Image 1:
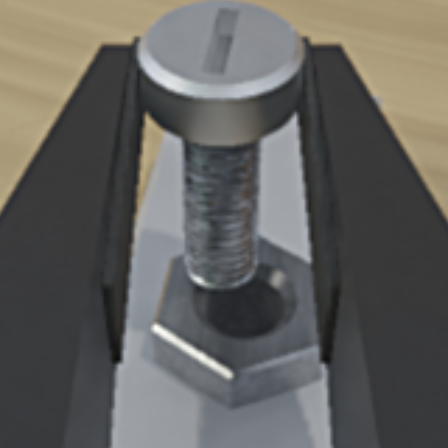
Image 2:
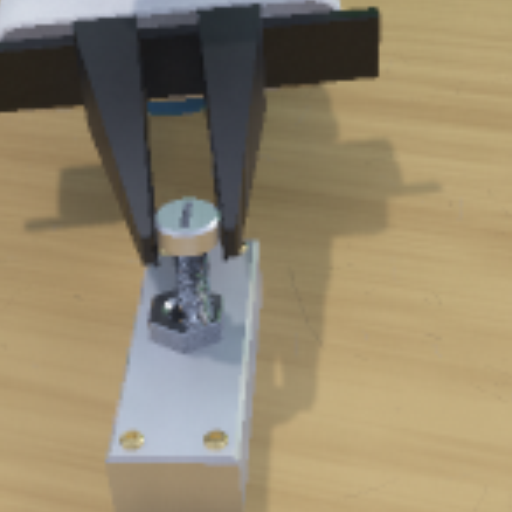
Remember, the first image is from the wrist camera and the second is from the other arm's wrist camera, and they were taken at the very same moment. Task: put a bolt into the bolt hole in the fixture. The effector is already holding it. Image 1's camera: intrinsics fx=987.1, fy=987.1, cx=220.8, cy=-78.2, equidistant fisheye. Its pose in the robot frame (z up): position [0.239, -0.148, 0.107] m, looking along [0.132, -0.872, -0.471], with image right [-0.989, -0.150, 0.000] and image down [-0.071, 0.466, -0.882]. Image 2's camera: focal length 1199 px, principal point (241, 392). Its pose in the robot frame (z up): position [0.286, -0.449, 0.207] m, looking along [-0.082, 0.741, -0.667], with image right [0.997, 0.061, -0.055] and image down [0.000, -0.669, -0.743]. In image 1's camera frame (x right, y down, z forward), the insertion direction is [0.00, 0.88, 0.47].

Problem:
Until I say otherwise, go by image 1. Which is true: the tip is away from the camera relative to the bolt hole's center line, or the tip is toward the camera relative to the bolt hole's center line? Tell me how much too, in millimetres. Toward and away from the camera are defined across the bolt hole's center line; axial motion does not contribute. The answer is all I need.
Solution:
Away, 4.9 mm
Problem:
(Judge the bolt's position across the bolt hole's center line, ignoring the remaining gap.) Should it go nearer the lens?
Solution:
Yes
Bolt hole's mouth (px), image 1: (244, 299)
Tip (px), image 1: (221, 264)
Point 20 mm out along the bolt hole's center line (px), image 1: (248, 161)
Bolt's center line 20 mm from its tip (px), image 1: (221, 126)
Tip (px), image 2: (197, 319)
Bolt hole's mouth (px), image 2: (185, 308)
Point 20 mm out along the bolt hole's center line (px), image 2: (178, 241)
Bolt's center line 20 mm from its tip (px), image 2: (190, 251)
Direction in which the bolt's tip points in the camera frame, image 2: [0.05, 0.74, 0.67]
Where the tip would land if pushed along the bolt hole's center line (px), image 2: (197, 319)
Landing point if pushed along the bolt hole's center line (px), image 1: (221, 265)
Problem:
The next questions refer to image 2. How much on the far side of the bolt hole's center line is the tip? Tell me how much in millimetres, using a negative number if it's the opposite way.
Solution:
-5.0
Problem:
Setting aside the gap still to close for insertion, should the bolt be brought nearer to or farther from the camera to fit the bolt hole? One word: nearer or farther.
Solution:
farther
